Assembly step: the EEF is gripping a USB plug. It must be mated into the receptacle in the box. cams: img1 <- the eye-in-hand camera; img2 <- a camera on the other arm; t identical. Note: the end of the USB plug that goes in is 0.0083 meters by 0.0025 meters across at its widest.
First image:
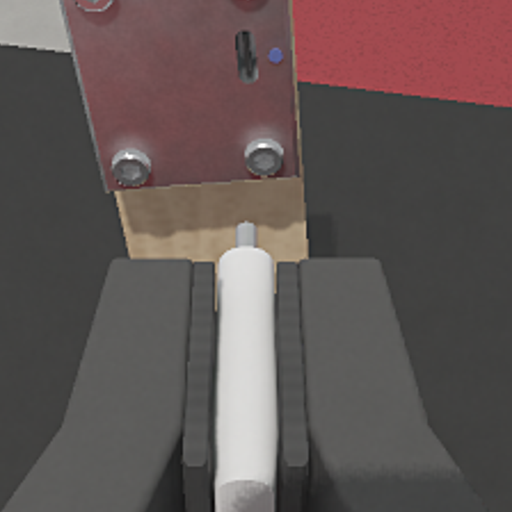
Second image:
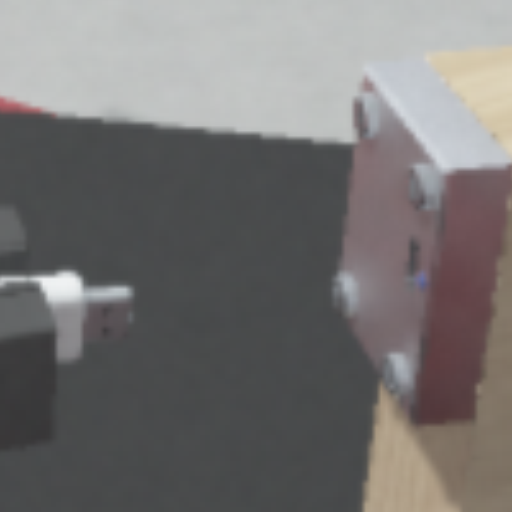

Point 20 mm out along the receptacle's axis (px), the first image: [246, 132]
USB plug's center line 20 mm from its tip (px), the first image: [245, 371]
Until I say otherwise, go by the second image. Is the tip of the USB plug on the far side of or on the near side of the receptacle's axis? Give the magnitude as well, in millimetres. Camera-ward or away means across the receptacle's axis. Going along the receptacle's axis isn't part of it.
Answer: 2.1 mm to the far side
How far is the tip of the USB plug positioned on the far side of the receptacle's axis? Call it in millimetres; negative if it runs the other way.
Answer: 2.1
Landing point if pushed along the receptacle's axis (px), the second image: [408, 284]
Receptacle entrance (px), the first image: [246, 57]
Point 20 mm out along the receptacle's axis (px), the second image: [272, 278]
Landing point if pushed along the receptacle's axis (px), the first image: [246, 77]
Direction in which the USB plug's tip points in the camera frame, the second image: [0.98, -0.08, 0.18]
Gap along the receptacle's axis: 40.1 mm
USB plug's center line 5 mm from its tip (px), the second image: [92, 315]
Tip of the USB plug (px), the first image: [246, 248]
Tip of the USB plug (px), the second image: [128, 312]
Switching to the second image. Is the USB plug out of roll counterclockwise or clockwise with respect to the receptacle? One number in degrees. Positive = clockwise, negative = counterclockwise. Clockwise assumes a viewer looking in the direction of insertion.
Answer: 5.3
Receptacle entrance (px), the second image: [412, 265]
